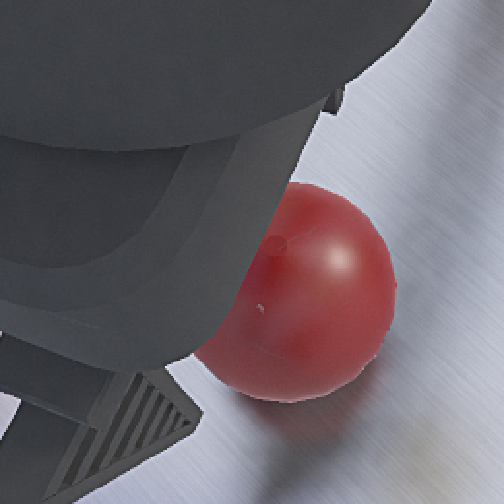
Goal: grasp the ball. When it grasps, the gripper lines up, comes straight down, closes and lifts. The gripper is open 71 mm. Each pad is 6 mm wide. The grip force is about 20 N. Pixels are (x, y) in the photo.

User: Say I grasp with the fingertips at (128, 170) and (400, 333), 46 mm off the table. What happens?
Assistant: It slips out of the fingers as they lift.
